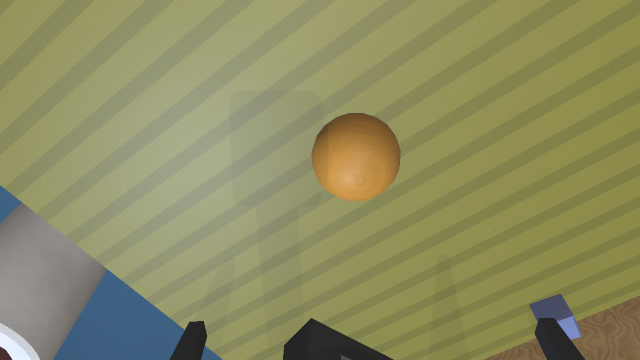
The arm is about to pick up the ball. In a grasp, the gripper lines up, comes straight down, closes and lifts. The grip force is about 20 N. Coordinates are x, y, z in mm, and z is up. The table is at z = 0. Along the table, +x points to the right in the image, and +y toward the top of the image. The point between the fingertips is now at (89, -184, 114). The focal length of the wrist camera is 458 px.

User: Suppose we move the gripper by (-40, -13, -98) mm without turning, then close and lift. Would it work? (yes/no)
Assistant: no

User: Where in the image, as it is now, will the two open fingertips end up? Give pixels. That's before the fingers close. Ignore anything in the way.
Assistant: (174, 190) and (372, 186)

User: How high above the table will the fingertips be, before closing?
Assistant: 16 mm

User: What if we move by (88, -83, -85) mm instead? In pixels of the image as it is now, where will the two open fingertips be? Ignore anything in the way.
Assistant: (419, 311) and (602, 309)

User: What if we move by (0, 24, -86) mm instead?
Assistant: (243, 135) and (472, 130)
